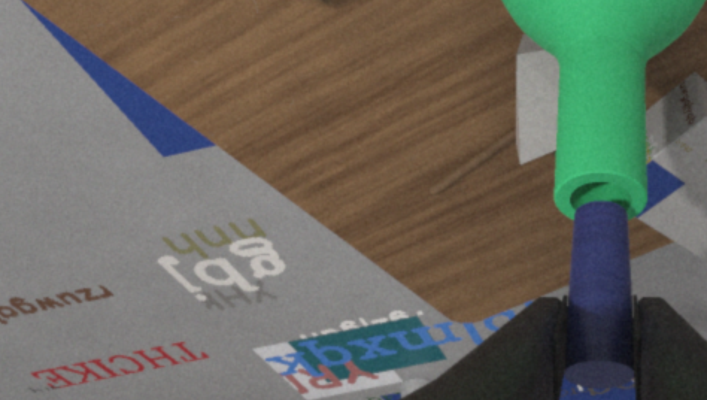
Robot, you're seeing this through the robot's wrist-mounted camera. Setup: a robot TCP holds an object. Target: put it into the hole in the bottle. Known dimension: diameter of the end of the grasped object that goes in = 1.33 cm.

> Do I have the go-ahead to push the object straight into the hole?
Yes. It's lined up and straight, so guide it straight in.

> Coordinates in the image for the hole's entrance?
[600, 200]

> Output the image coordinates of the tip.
[600, 216]

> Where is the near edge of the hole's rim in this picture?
[600, 181]

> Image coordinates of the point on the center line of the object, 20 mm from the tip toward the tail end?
[600, 295]

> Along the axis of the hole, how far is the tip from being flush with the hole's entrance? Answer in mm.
4.2 mm

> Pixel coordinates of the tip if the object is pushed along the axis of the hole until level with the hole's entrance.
[601, 200]
